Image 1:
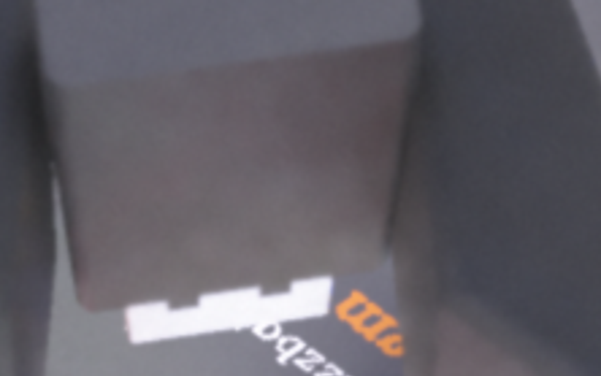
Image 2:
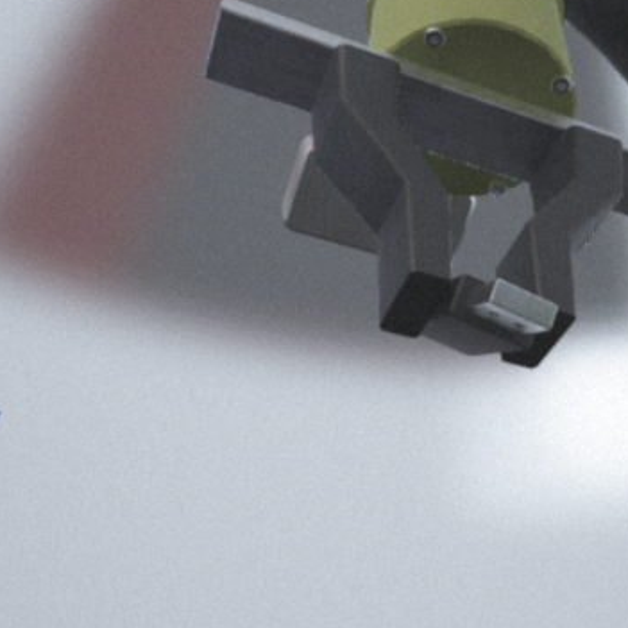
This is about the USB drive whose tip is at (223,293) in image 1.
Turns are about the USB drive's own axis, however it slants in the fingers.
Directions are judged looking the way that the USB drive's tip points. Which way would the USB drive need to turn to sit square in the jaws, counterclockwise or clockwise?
clockwise
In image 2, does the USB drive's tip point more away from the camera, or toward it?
toward
